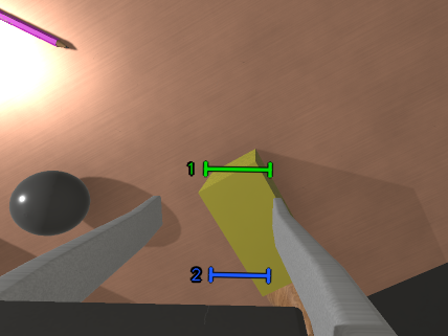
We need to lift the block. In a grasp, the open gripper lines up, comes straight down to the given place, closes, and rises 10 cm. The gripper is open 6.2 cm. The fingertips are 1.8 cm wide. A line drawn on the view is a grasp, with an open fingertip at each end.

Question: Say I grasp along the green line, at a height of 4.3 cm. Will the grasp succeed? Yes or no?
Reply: No
